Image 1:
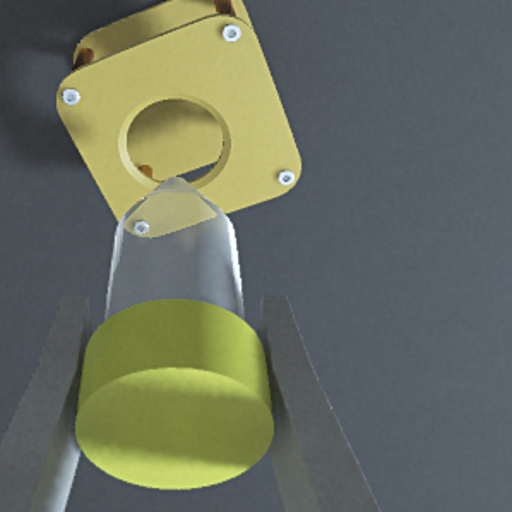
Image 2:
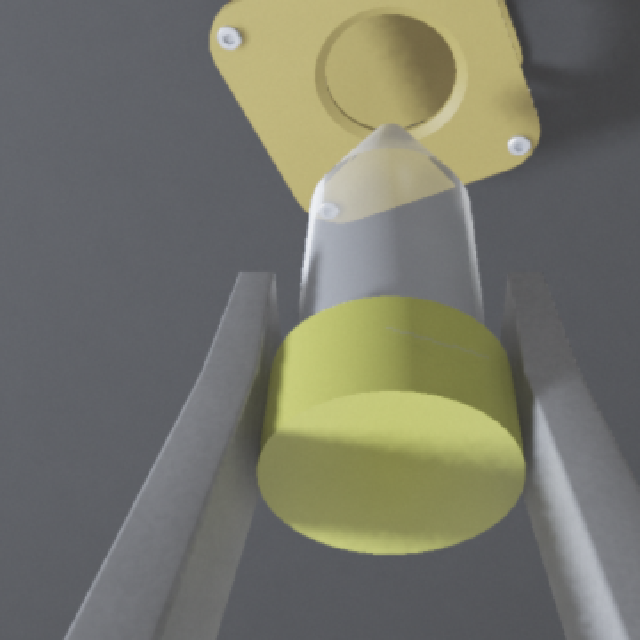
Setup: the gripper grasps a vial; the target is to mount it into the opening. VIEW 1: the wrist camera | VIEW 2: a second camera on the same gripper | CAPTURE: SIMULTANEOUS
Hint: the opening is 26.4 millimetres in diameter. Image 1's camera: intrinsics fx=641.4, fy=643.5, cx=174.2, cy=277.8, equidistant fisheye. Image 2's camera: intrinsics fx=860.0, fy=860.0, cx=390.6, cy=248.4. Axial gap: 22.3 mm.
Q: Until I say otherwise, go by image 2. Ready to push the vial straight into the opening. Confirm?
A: Yes. It's lined up and straight, so push it straight in.
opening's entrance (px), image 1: (174, 145)
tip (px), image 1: (175, 187)
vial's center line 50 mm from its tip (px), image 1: (174, 333)
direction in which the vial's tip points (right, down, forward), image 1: [0.00, -0.63, 0.78]
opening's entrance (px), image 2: (391, 79)
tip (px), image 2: (390, 138)
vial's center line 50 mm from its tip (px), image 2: (391, 338)
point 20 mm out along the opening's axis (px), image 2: (391, 132)
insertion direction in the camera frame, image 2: [0.00, -0.63, 0.77]
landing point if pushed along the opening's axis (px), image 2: (390, 78)
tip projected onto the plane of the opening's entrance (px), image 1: (174, 145)
